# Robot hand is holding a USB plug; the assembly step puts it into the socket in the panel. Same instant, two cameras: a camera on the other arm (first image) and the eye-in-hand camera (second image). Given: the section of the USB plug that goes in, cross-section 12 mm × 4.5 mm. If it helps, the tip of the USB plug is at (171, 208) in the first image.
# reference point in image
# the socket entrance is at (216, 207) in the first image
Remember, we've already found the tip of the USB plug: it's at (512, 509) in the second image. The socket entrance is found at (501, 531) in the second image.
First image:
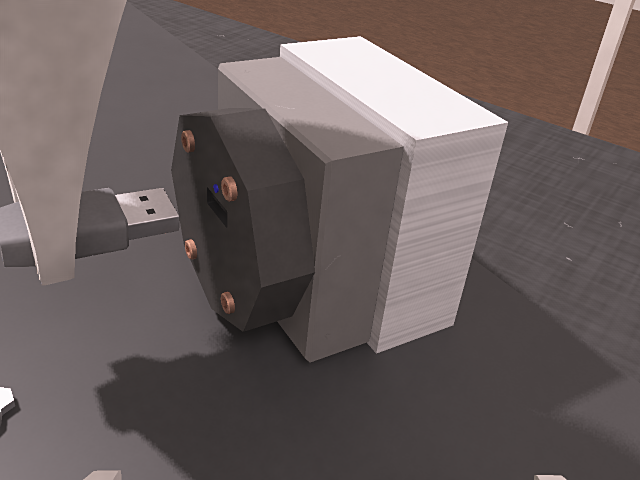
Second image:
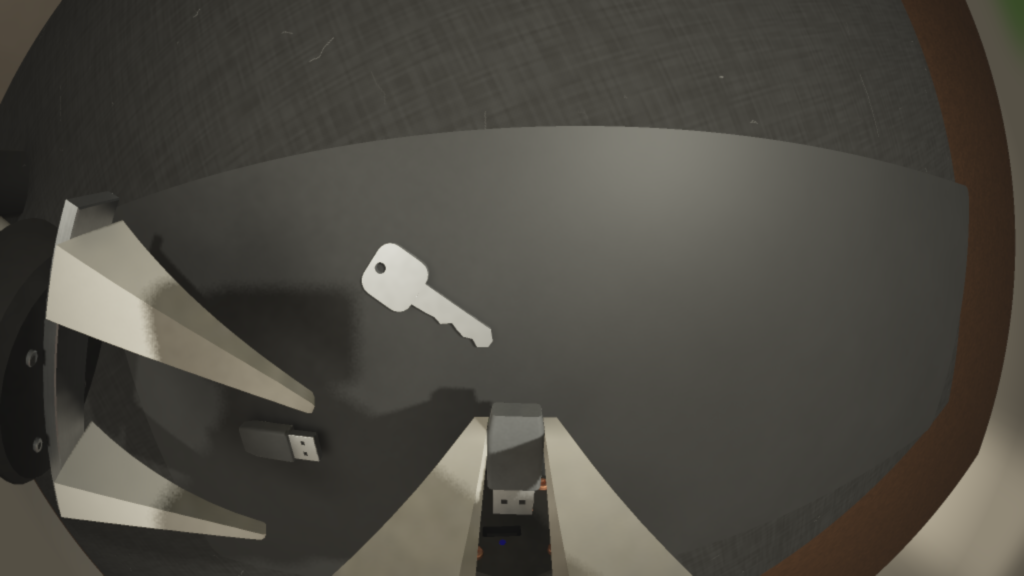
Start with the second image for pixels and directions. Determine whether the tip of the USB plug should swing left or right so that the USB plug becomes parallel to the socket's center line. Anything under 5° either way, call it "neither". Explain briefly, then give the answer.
Tip at (512, 509)
30 mm back along its center line: (515, 432)
If it were straight, that would be at (513, 431)
The difference has a component of 2.7 px right
At about 3.72 px/mm, that's 2.7 / 3.72 = 0.7 mm
Its back end leans asin(0.7 / 30) = 1° that way, so its tip points left
Answer: neither
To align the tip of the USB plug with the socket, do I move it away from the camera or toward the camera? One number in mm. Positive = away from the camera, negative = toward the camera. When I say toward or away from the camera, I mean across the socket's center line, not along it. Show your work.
The second image: tip at (512, 509), socket at (501, 531)
The first image: tip at (171, 208), socket at (216, 207)
Let g be the gap along the axis, d the offset away from the second image's camera, and s the offset to the right in the second image
s ≈ 3.5 mm
In the second image it looks 7.0 mm out along the axis: 0.68 g + 0.73 d - 0.01 s = 7.0
In the first image it looks 10.5 mm out along the axis: 0.94 g + 0.2 d + 0.26 s = 10.5
Solving: g = 10.2 mm, d = 0.2 mm
Answer: -0.2
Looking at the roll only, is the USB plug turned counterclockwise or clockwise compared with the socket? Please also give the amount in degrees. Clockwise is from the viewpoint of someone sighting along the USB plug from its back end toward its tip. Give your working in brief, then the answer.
Across its tip, its midline runs from (493, 508) to (532, 510)
Matched to the socket, that would run from (493, 510) to (532, 508)
So it's rolled about 4° clockwise
Answer: Clockwise, 4°
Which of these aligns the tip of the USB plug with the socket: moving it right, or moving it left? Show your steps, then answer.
Tip at (512, 509), socket at (501, 531)
Gap along the axis ≈ 10.1 mm
Pushed straight in, it lands at (512, 530)
Its miss has a component of 10.8 px right
Scale that way ≈ 3.12 px/mm
Offset = 10.8 / 3.12 = 3.5 mm
Answer: Left
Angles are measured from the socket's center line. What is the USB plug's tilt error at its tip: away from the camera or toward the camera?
The tip is off by 2° away from the camera.
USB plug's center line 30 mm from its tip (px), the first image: (35, 232)
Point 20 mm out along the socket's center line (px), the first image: (133, 225)
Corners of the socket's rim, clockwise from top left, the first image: (206, 186), (227, 211), (227, 228), (207, 203)
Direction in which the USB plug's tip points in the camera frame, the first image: [0.87, -0.19, 0.46]
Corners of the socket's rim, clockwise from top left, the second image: (482, 526), (520, 525), (521, 535), (482, 536)
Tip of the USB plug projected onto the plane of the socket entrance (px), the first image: (211, 200)
